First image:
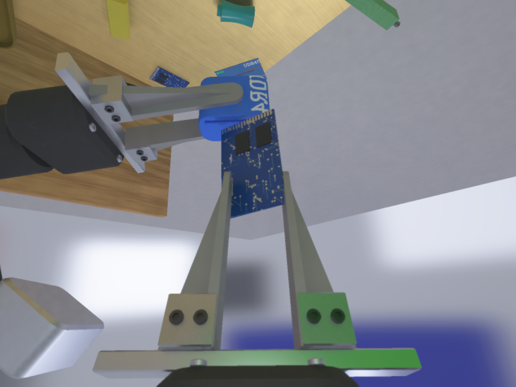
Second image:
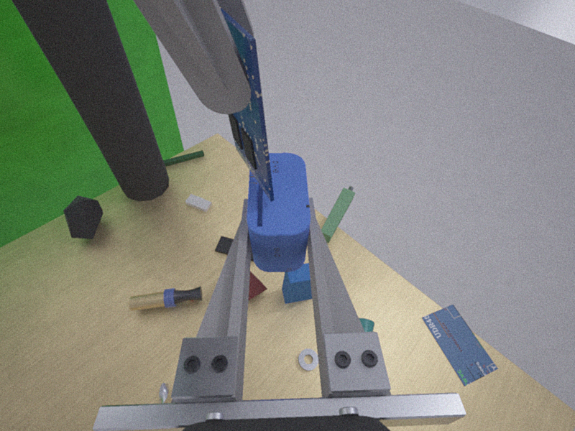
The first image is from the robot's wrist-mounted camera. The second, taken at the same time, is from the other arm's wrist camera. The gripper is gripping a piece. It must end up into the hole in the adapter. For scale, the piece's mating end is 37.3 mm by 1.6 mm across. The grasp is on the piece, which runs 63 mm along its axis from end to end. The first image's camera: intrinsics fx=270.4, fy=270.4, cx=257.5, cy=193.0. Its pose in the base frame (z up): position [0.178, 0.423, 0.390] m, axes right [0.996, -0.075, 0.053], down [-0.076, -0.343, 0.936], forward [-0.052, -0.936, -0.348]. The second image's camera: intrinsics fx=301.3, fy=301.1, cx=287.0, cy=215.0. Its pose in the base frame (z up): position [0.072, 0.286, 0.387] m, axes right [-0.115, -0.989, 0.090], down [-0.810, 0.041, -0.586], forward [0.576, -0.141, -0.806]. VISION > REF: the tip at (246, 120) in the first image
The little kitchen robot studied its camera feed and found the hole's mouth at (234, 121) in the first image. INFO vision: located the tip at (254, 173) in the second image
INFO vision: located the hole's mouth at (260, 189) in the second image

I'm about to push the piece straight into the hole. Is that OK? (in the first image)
Not yet. Swing the piece's rear end 3.0° away from the viewer, pivoting on its tip. Roll it 26.5° clockwise, as seen from its rear end. Move the piece 8 mm to the left and 3 mm away from the viewer. Then push it straight in.

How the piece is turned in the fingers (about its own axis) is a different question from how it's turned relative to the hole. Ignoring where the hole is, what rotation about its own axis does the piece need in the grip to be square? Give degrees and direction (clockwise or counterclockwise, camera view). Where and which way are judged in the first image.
26.6° clockwise
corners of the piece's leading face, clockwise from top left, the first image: (221, 129), (273, 108), (274, 109), (222, 131)
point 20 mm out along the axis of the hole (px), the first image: (234, 147)
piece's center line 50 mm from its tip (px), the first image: (251, 190)
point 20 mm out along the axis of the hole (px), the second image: (257, 156)
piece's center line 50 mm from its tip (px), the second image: (233, 60)
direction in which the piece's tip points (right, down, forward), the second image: [0.04, 0.60, 0.80]
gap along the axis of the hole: 2 mm
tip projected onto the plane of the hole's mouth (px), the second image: (254, 176)
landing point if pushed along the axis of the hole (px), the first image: (246, 117)

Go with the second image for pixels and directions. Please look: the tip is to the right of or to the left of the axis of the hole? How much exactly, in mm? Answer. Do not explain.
left, 2 mm

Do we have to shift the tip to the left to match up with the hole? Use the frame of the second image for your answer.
no

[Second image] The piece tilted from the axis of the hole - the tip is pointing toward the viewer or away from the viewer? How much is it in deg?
toward, 1.5°
